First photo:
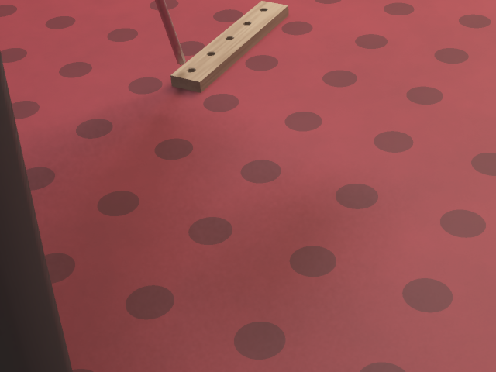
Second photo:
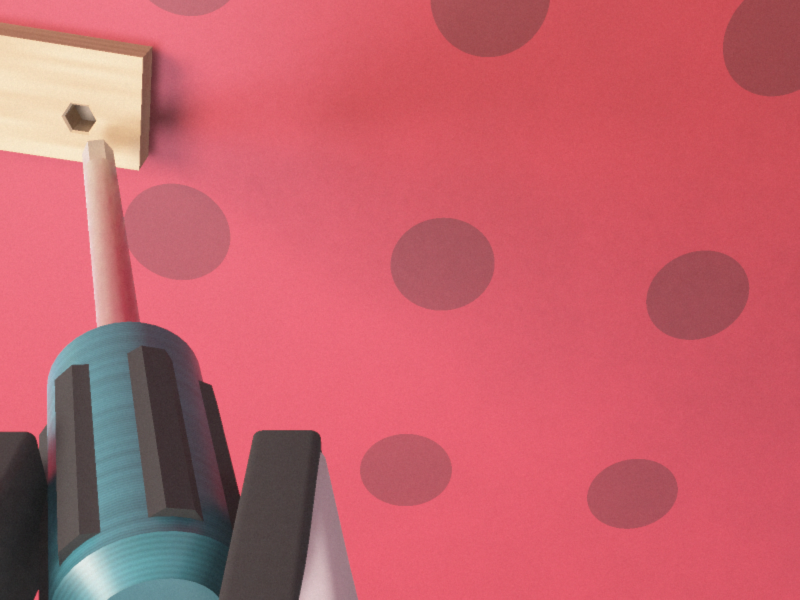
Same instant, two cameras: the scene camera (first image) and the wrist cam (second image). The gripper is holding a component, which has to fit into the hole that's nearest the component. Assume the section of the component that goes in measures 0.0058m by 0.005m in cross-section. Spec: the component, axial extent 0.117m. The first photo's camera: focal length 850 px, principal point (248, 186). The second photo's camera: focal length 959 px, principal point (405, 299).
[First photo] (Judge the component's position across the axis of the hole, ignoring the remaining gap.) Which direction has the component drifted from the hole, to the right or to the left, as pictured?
It has drifted to the left.
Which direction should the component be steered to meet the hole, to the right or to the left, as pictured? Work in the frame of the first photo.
It should be steered to the right.
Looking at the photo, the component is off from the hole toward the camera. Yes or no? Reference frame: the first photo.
Yes
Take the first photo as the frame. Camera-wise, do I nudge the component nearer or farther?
farther
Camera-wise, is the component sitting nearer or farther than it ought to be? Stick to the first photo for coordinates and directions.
nearer
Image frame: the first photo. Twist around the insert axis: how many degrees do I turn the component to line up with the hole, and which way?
10°, clockwise
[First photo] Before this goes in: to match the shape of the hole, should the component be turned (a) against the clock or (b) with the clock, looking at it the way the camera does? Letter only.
b
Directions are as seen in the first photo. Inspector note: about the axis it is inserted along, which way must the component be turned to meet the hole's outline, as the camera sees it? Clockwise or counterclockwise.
clockwise
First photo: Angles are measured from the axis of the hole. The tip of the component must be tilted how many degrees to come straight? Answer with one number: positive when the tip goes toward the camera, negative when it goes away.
+14°
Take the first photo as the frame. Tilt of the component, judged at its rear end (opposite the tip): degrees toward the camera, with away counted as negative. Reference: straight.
14°
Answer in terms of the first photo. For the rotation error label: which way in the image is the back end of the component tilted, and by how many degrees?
Left, 10°
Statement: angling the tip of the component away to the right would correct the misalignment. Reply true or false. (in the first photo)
false
